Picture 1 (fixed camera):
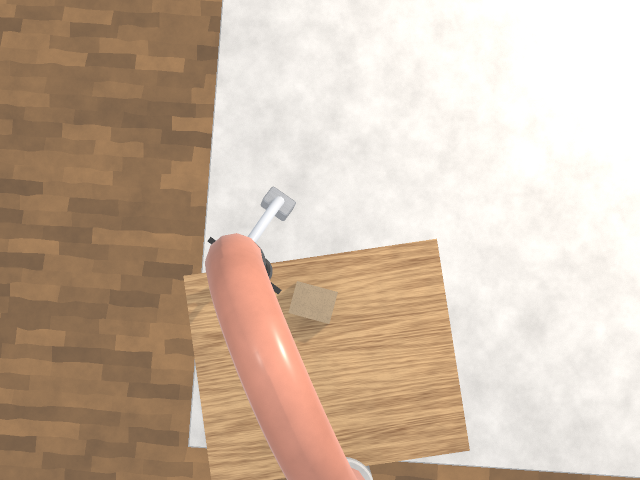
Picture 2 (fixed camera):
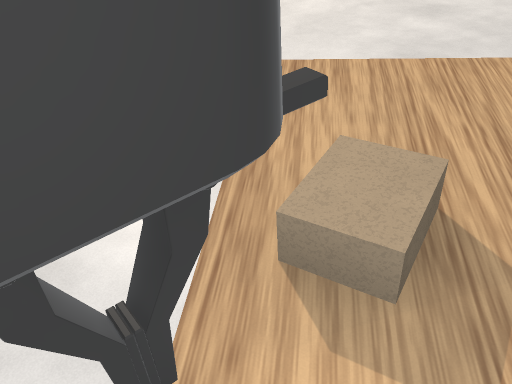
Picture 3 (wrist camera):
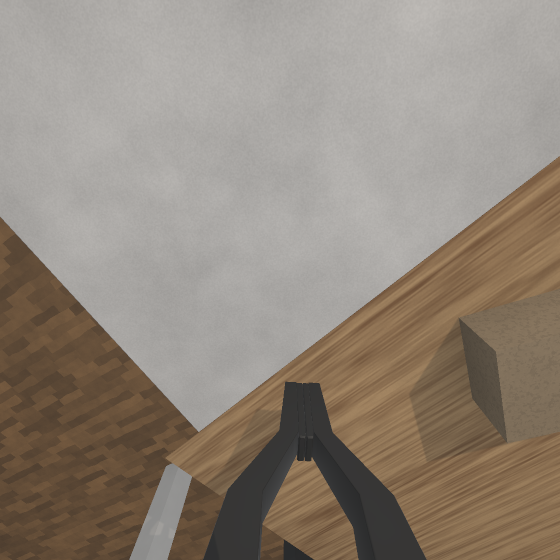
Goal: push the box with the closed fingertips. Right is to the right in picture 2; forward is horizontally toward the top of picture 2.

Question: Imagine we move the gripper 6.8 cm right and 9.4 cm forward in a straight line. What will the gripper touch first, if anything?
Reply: The box
